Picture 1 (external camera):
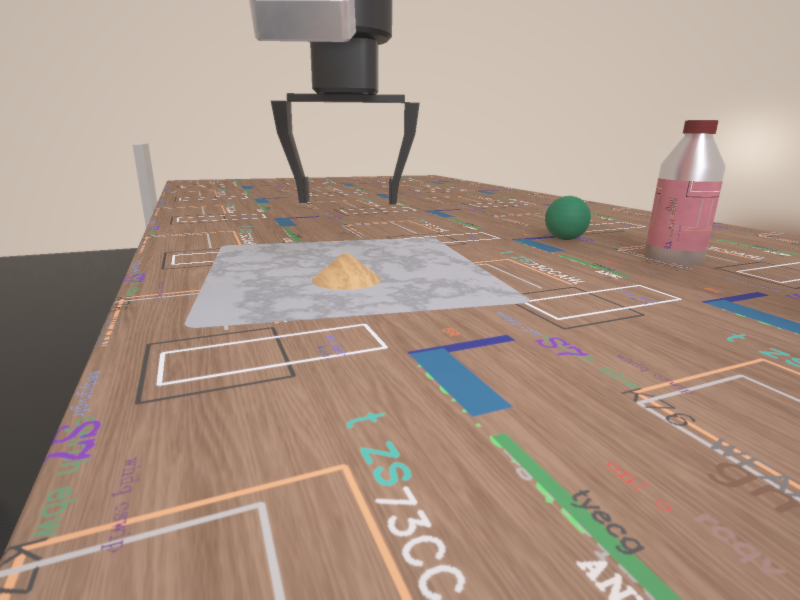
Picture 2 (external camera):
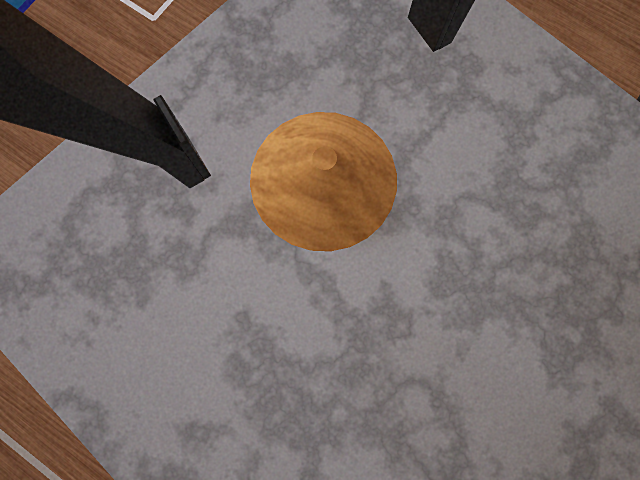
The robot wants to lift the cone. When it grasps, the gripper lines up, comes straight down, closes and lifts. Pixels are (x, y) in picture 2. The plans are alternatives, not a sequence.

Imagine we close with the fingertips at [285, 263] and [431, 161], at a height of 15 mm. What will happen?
The fingers miss it, and close on air.

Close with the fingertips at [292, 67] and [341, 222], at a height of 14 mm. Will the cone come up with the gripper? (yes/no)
no

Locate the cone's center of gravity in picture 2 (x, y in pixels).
[323, 173]
